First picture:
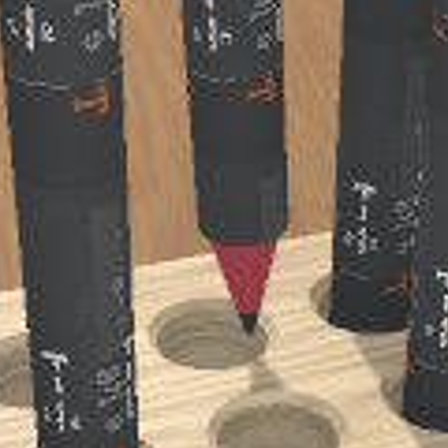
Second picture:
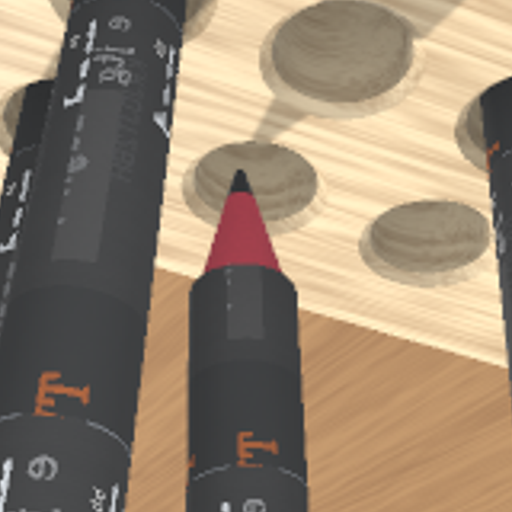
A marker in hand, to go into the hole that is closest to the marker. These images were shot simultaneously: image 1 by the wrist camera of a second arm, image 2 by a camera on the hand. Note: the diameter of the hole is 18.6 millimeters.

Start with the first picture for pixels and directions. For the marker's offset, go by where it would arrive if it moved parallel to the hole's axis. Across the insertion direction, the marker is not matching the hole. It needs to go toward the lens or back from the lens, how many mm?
Back from the lens, 4 mm.
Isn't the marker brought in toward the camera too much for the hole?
Yes
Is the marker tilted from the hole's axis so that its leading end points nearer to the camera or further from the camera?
further
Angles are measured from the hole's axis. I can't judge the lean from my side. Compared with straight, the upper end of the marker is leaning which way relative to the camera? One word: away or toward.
toward
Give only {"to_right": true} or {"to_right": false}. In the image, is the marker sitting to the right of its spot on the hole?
{"to_right": true}
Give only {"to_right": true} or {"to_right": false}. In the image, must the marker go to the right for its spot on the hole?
{"to_right": false}
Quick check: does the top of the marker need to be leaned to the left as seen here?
No.
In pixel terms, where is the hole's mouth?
(212, 332)
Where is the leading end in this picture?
(249, 332)
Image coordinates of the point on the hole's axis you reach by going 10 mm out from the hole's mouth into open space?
(212, 281)
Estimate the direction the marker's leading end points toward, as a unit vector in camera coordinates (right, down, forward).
[0.00, 0.81, 0.59]
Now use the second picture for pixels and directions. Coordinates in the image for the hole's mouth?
(254, 191)
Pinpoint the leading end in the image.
(240, 172)
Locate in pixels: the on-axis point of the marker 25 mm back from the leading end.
(243, 320)
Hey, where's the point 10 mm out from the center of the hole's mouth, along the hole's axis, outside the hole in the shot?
(251, 245)
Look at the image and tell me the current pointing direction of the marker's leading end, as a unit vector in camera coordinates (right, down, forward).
[0.01, -0.75, 0.66]
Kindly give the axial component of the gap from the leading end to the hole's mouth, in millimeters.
2
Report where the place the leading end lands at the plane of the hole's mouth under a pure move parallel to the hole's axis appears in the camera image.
(241, 160)
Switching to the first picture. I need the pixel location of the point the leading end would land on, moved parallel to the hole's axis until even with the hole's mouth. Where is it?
(249, 344)
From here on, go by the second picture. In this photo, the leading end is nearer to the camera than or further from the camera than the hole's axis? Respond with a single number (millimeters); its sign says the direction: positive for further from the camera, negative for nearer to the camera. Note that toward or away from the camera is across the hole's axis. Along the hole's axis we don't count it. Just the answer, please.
-7
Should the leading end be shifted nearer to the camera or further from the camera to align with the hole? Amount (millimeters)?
7 mm further
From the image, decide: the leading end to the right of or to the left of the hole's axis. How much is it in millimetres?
2 mm left
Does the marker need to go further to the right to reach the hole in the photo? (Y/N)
Y
